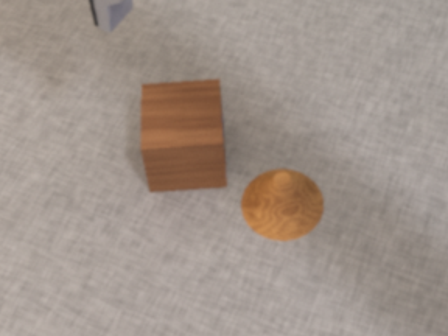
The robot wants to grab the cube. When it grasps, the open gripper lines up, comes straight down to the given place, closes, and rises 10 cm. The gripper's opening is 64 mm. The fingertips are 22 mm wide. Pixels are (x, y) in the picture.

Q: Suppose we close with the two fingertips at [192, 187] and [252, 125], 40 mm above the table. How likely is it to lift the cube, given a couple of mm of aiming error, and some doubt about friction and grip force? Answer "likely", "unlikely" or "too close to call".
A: unlikely
